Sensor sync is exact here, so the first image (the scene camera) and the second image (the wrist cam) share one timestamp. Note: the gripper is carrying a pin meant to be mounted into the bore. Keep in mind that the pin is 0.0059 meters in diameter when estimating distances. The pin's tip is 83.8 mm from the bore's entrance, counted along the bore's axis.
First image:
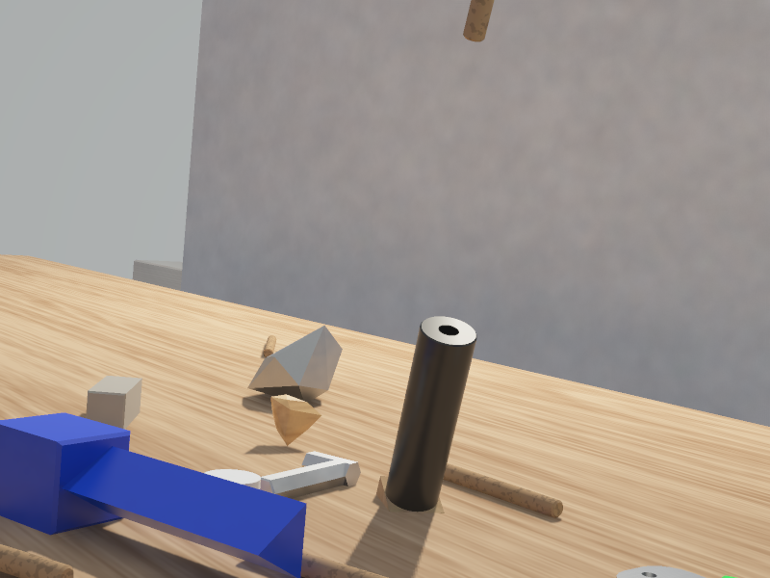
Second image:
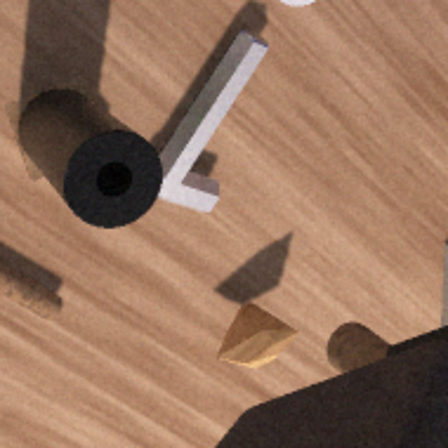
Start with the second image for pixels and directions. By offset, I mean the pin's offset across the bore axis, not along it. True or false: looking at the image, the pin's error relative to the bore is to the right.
True
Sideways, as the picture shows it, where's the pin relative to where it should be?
Too far right
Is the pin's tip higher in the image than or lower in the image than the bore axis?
lower
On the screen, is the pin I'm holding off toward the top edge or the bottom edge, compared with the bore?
bottom
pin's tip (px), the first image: (473, 38)
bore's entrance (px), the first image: (448, 330)
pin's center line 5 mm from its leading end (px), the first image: (477, 20)
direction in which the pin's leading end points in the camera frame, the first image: [-0.20, 0.85, 0.50]
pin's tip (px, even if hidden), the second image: (348, 345)
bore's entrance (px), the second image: (114, 179)
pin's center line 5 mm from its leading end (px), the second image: (363, 357)
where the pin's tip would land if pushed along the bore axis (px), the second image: (174, 200)
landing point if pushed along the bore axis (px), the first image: (415, 314)
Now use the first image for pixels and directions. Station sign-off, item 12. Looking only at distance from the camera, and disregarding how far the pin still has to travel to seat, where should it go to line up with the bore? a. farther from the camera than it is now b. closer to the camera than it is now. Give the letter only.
b
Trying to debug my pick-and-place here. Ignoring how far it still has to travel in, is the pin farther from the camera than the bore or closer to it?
Farther
